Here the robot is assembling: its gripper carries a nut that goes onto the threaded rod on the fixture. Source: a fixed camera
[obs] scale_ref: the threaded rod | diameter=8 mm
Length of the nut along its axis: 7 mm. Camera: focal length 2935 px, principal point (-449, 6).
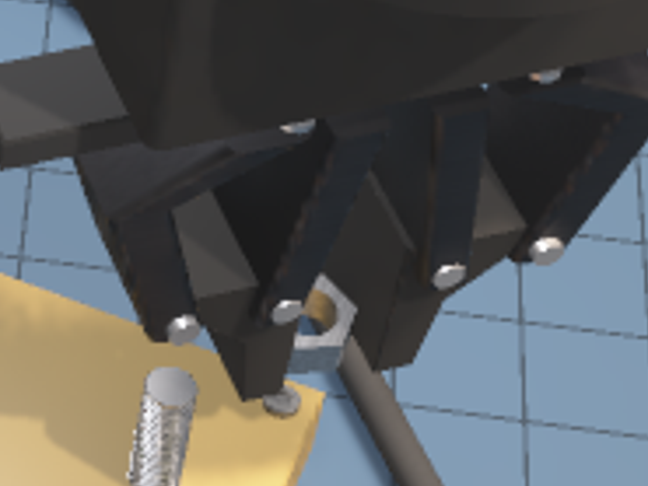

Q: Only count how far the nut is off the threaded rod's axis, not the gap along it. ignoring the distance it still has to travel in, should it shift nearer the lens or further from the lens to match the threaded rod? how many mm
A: nearer the lens, 12.4 mm

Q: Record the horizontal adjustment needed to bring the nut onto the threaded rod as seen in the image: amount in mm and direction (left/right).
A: 17.0 mm left
